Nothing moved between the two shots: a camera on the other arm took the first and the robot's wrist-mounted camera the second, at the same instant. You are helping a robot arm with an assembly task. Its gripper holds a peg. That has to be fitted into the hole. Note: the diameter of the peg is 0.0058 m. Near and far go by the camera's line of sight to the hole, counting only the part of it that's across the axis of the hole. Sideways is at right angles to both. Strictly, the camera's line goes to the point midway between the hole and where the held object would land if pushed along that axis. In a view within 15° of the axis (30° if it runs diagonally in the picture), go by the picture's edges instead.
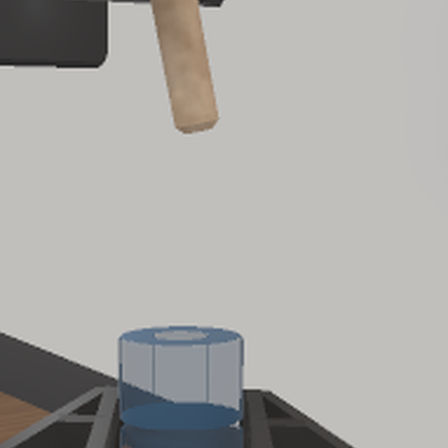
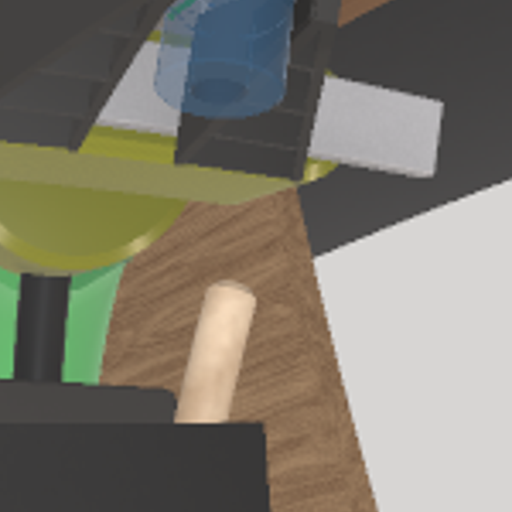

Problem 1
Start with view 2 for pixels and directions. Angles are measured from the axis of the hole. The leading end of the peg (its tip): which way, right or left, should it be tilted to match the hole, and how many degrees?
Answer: Left, 12°

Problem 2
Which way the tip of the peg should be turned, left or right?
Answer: It should be turned to the left.

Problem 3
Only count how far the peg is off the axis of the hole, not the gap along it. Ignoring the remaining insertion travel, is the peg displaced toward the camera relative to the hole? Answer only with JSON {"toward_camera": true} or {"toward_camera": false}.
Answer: {"toward_camera": true}

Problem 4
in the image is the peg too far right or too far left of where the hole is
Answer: too far right
